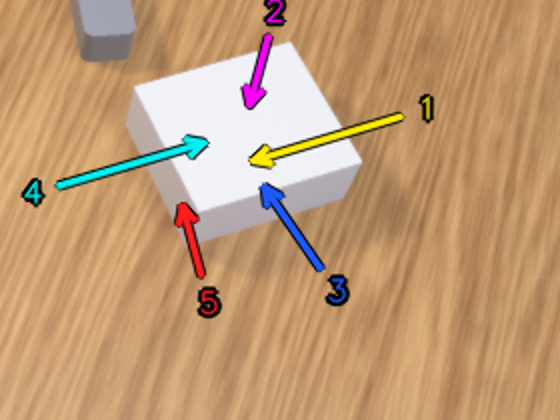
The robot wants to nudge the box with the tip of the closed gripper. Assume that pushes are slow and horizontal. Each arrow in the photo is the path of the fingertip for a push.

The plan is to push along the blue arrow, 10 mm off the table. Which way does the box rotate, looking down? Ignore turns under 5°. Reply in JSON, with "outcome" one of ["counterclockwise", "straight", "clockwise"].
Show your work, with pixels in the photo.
The push goes from [320, 268] to [264, 187].
In the photo, it goes mostly up.
The center of mass is at [239, 142]. Projected to the push's height, it's at [237, 148].
The push's line passes through the center of mass.
Pushing up, through the center of mass, slides it with almost no turn.
Answer: {"outcome": "straight"}
